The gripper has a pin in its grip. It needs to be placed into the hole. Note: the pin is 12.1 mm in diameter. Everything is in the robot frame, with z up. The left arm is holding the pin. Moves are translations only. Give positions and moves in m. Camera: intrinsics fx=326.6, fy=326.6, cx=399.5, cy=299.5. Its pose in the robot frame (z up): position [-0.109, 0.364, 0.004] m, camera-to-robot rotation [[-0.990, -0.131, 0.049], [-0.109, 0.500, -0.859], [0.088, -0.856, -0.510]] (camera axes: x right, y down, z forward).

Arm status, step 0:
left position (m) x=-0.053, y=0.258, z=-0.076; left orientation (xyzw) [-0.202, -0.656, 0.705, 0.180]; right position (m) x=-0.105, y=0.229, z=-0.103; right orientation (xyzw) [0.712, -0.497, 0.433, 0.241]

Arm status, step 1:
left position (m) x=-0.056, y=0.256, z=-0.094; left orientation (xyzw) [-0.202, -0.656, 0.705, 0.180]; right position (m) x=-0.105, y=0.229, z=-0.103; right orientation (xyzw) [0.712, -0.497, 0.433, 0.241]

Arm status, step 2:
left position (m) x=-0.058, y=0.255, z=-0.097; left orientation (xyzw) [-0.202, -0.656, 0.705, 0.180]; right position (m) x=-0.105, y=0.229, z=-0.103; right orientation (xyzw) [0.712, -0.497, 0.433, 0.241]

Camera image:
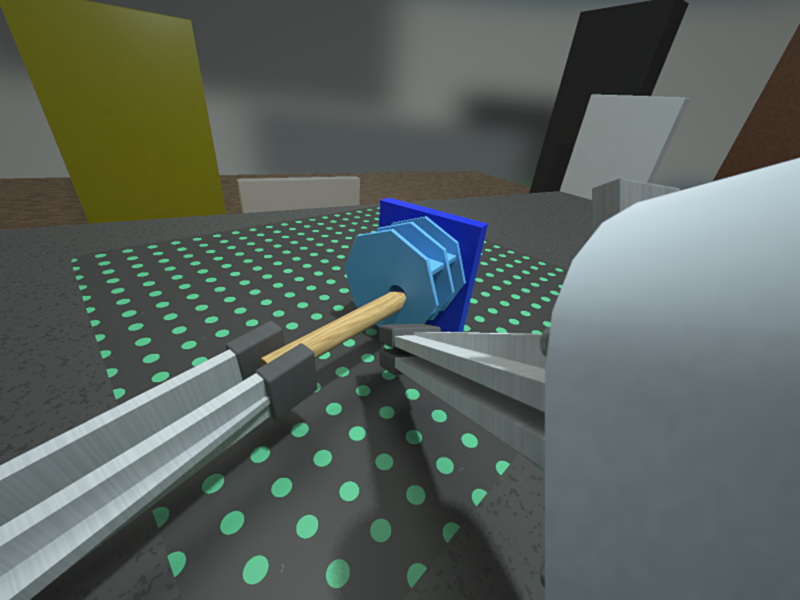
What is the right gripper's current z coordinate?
-0.103
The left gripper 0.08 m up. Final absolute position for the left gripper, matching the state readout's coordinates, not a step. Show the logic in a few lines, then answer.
Now at x=-0.058, y=0.255, z=-0.097
Move by x=0.000, y=0.000, z=0.080
x: -0.058 + 0.000 = -0.058
y: 0.255 + 0.000 = 0.255
z: -0.097 + 0.080 = -0.017
Final answer: x=-0.058, y=0.255, z=-0.017
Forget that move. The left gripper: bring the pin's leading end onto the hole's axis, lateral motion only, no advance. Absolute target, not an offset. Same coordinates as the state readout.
x=-0.054, y=0.253, z=-0.097
